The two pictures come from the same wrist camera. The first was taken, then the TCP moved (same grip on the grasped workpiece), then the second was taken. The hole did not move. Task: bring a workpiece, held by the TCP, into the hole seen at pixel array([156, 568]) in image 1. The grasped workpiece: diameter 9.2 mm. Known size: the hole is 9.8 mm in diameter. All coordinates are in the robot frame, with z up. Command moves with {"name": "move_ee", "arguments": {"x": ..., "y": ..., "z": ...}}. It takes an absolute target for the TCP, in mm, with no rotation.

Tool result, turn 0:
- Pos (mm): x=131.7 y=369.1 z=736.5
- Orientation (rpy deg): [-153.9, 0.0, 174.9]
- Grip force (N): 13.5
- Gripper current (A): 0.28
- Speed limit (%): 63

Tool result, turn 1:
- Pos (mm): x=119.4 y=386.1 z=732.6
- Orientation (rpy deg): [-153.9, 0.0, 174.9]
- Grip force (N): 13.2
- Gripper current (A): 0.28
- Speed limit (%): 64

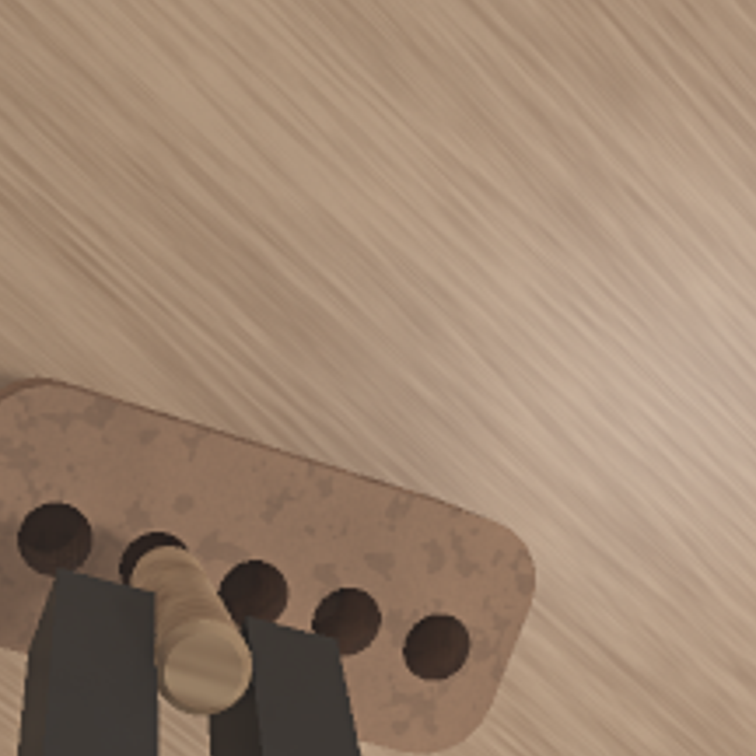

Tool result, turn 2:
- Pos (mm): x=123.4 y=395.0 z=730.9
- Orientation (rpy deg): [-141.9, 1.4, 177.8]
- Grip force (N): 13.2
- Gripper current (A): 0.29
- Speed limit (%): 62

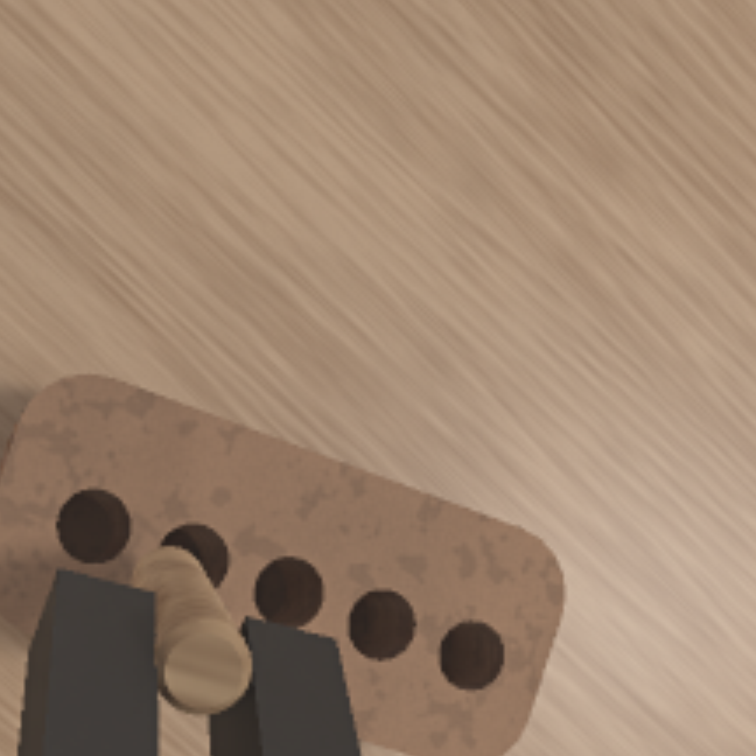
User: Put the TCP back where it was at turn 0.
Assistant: {"name": "move_ee", "arguments": {"x": 131.7, "y": 369.1, "z": 736.5}}
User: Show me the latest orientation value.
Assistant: [-141.9, 1.4, 177.8]
